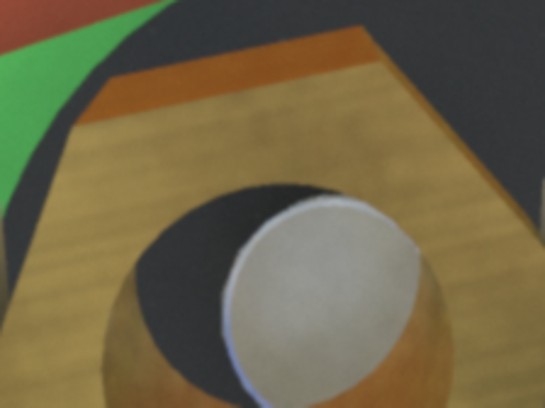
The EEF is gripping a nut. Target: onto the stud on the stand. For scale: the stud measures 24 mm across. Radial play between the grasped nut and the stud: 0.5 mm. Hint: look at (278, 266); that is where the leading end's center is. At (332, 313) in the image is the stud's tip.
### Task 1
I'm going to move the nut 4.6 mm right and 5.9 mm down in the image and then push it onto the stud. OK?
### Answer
Not yet. Tilt the nut's back end 3° left and 15° up in the image, pivoting on its leading end. Then make that move, and slide it straight on.

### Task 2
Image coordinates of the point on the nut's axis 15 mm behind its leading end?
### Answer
(279, 331)

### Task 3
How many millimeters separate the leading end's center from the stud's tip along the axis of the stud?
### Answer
Can't tell exactly from nearly end-on: roughly 22 to 37 mm. A look from the side would help.

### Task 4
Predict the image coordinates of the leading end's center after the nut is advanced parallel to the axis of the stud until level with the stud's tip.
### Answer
(290, 254)

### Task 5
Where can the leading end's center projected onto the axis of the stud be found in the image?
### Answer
(330, 339)

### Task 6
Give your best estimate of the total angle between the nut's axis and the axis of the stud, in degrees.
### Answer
15
